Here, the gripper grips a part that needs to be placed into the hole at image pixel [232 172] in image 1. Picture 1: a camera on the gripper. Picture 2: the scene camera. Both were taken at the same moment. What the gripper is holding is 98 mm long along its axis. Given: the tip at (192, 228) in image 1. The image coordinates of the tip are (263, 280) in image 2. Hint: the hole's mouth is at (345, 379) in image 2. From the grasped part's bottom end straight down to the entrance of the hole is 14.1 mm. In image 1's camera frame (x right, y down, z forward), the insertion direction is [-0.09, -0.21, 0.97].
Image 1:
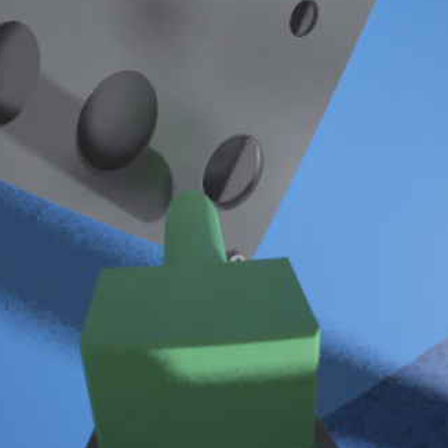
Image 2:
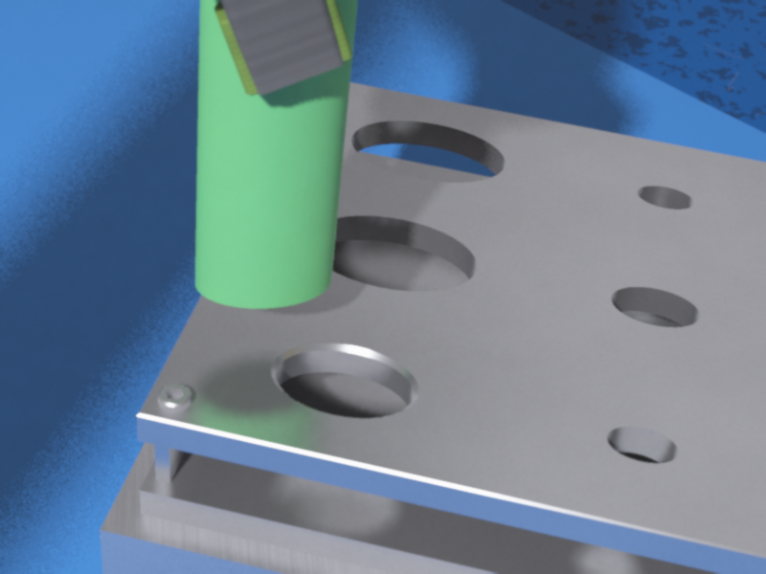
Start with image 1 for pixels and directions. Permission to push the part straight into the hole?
No. Roll the part 27 deg clockwise, as seen from its tail end. Shift the part 18.0 mm to the right and 9.7 mm toward the viewer. Then slide it straight in.
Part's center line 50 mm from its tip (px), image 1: (197, 301)
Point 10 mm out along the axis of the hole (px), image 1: (236, 181)
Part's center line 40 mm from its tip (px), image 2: (274, 97)
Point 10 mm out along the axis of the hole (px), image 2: (348, 341)
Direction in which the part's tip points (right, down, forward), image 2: [-0.10, 0.80, 0.59]
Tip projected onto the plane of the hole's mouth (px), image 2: (261, 335)
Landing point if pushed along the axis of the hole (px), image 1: (189, 213)
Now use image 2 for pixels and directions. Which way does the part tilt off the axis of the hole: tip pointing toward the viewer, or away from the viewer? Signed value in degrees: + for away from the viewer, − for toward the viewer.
-3
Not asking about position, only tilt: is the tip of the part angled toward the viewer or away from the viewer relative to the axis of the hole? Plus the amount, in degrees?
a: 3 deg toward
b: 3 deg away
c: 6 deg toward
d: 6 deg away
a
